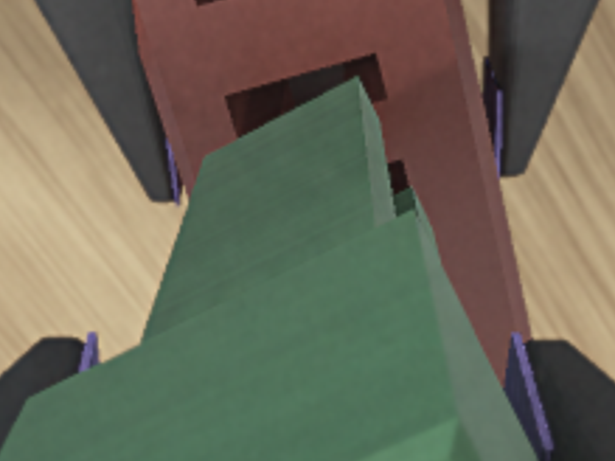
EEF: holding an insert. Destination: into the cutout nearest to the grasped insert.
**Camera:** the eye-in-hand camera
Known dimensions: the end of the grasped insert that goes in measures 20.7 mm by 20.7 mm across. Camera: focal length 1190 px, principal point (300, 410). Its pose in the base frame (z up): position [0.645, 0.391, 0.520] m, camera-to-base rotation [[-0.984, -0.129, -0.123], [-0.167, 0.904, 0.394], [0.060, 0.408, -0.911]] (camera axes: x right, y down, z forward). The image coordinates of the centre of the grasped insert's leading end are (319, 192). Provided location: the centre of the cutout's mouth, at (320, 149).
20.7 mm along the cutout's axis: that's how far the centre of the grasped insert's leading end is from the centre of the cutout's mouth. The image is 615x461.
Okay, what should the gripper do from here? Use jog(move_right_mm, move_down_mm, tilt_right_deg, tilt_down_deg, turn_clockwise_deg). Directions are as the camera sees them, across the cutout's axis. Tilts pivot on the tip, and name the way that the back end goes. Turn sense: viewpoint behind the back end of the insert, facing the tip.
jog(0.0, 0.1, 0, 0, 12)

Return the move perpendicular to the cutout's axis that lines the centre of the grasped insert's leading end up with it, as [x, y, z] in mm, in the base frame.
[0.0, 0.1, 0.0]

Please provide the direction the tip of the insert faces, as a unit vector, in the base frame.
[-0.07, -0.06, -1.00]

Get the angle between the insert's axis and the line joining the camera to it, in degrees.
16°

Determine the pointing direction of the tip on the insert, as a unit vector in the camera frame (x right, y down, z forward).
[0.02, -0.45, 0.89]

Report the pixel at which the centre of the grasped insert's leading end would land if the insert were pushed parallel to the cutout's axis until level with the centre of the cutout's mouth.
(320, 149)
